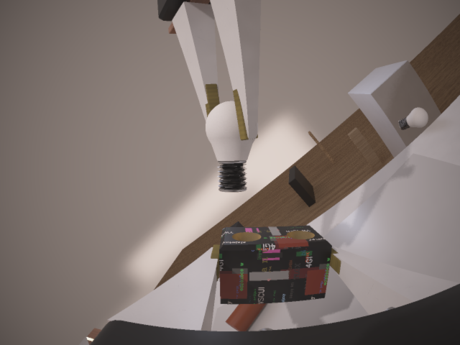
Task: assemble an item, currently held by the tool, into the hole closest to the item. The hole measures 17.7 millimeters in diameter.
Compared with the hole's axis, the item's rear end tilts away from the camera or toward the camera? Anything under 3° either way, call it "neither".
neither

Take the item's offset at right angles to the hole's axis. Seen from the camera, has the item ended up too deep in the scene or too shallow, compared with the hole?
Too shallow

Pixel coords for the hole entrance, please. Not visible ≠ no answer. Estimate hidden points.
(246, 236)

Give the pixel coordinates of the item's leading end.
(232, 190)

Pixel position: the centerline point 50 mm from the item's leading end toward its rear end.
(231, 102)

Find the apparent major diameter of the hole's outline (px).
29 px

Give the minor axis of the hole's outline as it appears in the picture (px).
9 px

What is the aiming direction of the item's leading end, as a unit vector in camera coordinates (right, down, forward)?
[0.01, 1.00, 0.06]

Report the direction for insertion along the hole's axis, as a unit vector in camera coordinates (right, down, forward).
[0.00, 1.00, 0.04]

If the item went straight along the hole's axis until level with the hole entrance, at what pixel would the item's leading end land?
(232, 238)

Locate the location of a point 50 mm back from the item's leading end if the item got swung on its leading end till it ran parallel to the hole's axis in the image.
(232, 103)
